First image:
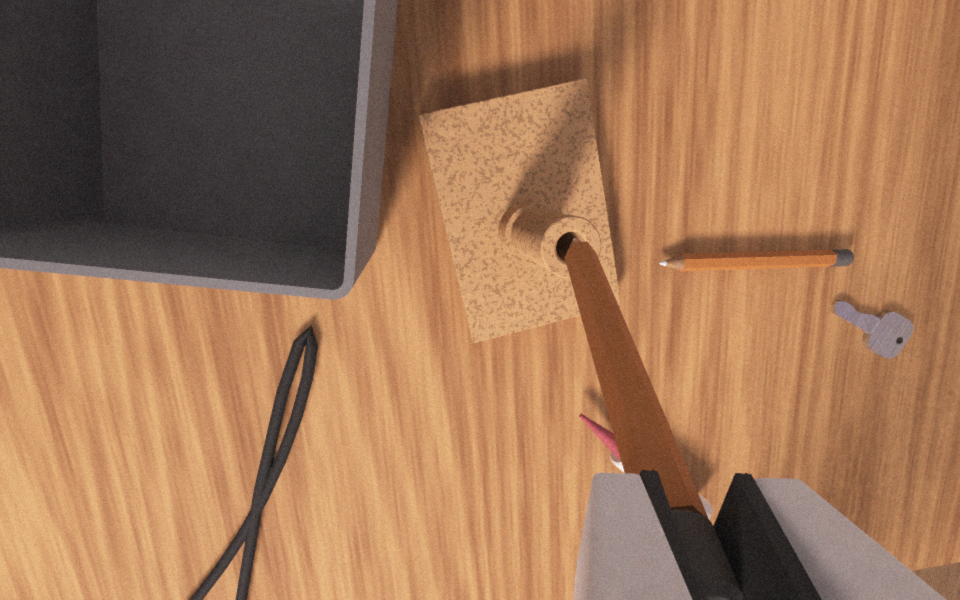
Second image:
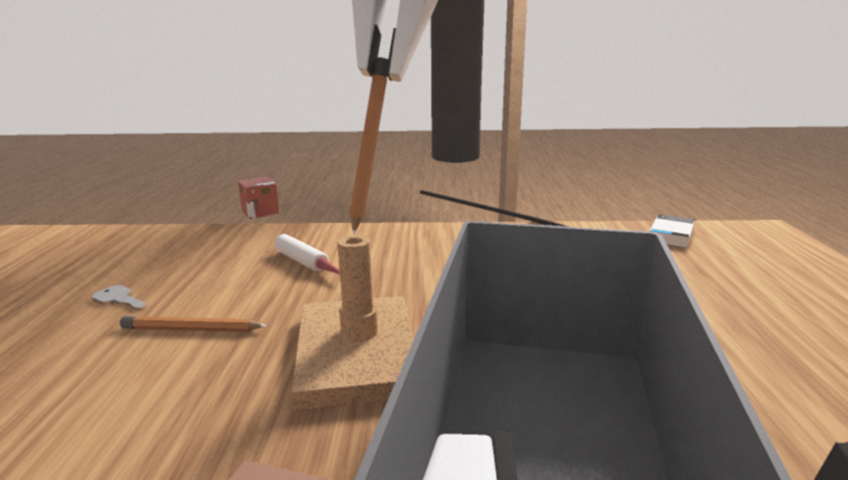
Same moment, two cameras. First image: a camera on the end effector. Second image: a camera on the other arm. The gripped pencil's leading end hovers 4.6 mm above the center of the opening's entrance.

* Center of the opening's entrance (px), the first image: (571, 247)
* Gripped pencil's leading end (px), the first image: (574, 239)
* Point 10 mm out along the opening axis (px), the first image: (584, 251)
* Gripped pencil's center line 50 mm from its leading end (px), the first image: (612, 347)
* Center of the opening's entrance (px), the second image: (353, 240)
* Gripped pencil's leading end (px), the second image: (353, 234)
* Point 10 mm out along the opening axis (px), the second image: (352, 223)
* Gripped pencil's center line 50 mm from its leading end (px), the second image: (368, 143)
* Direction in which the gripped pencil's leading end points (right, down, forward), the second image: [-0.18, 0.98, 0.09]
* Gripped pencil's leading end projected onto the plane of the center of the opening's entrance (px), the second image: (353, 242)
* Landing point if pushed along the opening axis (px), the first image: (569, 237)
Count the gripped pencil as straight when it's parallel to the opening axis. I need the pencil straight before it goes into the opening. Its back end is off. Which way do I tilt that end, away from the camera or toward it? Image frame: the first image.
Away from the camera.
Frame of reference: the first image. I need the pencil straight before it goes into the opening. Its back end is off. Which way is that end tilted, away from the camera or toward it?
Toward the camera.
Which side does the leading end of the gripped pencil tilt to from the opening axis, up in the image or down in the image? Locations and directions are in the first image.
Up
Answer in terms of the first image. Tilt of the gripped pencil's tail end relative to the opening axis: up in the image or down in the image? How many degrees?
Down, 20 degrees
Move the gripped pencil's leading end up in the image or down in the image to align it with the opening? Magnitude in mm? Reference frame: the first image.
Down, 2.3 mm
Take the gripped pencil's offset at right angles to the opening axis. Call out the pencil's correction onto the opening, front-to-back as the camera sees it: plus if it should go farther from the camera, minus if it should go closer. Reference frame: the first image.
+1.6 mm
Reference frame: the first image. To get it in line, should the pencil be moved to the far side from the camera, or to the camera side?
To the far side from the camera, 1.6 mm.
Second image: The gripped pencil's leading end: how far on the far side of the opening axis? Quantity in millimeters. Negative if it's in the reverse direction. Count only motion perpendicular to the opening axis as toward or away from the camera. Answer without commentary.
-2.8
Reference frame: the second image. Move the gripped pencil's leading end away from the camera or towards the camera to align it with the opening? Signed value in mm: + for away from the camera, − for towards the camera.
2.8
